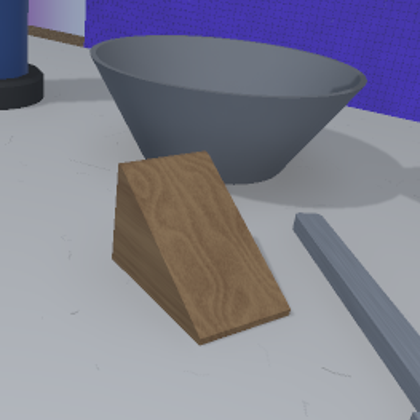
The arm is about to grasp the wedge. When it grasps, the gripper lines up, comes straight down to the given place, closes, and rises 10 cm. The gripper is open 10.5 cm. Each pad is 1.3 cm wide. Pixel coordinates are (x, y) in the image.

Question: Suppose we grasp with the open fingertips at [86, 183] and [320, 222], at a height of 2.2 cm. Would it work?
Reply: No.
